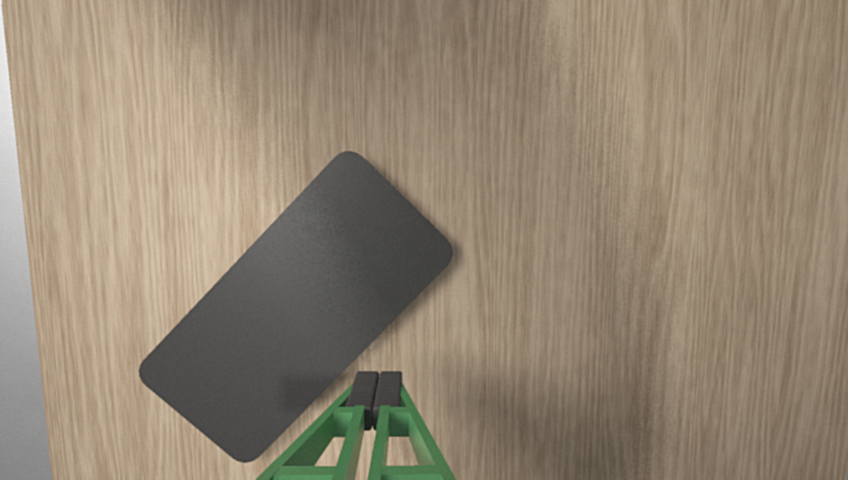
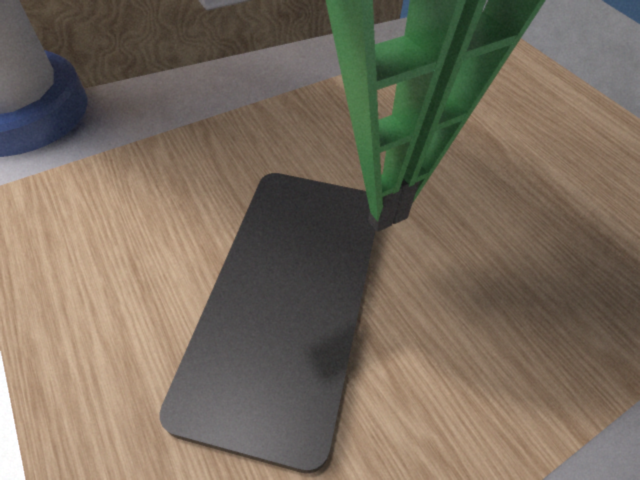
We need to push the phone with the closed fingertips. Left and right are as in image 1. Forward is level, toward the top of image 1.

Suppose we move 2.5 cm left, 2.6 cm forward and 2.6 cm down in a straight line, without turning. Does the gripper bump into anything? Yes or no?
No
